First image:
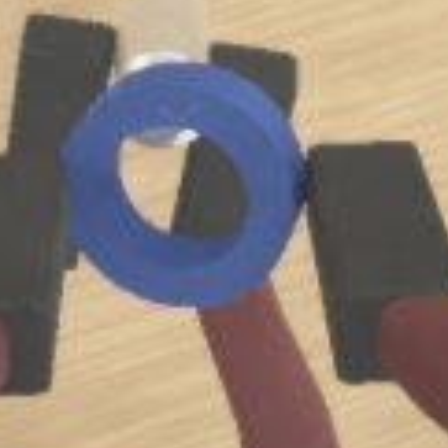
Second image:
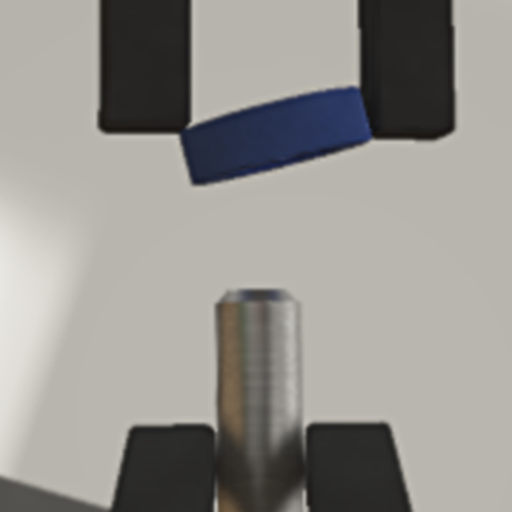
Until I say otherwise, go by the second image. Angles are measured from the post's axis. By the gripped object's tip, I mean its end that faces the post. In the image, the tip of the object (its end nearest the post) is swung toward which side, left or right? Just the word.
right
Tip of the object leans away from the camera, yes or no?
Yes
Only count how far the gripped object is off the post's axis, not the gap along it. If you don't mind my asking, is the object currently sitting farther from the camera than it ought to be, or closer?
closer
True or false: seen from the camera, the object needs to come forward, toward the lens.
False
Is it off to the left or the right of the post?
right
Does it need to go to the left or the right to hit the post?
left
